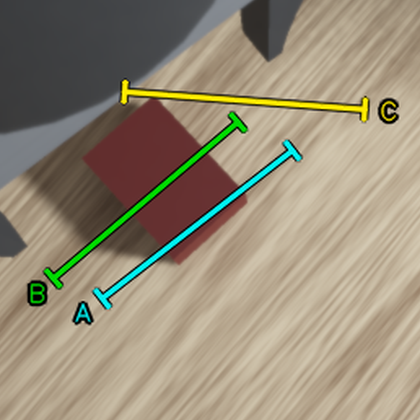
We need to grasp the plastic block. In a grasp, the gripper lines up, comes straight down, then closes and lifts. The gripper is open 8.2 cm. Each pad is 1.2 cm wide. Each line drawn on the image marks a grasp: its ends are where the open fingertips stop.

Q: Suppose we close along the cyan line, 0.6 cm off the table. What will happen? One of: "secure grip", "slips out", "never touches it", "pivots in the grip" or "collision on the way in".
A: secure grip
